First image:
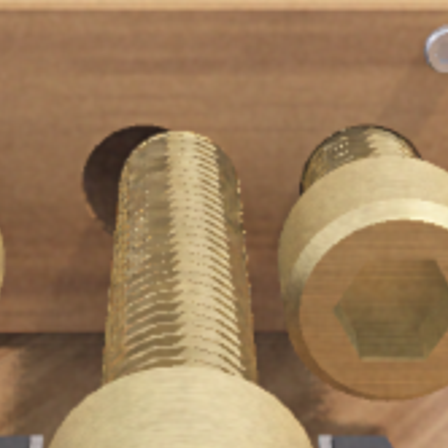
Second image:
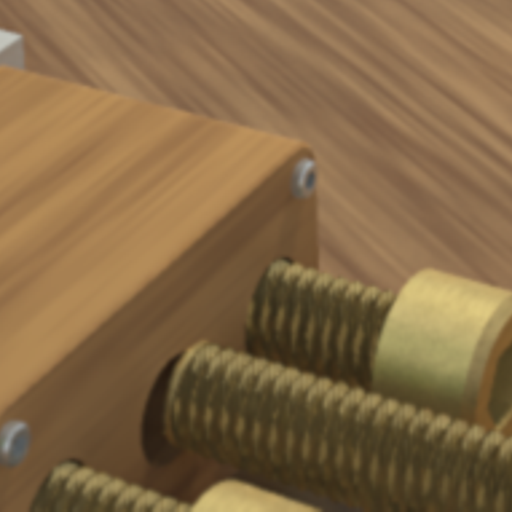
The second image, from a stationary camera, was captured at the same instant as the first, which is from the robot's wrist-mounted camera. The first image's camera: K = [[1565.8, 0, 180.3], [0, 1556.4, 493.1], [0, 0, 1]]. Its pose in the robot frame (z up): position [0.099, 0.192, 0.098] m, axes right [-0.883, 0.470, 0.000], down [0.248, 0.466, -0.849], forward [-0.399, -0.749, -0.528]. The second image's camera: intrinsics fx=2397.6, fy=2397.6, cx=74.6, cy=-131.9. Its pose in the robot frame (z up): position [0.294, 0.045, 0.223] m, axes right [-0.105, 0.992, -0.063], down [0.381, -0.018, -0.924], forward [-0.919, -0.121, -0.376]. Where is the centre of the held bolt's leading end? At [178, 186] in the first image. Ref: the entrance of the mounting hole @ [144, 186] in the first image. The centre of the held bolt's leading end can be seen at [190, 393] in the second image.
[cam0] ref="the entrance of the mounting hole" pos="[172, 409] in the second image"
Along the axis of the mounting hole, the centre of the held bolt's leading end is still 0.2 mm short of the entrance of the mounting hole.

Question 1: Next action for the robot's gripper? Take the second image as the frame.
Move the held bolt 3 mm down in the image and 3 mm toward the camera. Then guide it straight in.
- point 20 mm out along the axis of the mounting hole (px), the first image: [141, 245]
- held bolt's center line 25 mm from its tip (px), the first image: [179, 262]
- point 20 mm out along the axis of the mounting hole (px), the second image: [296, 451]
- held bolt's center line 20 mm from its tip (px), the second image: [313, 433]
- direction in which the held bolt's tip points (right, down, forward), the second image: [-0.83, -0.16, 0.54]
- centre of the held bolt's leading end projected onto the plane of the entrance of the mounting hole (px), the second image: [188, 393]
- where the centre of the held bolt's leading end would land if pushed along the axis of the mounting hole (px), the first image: [178, 186]
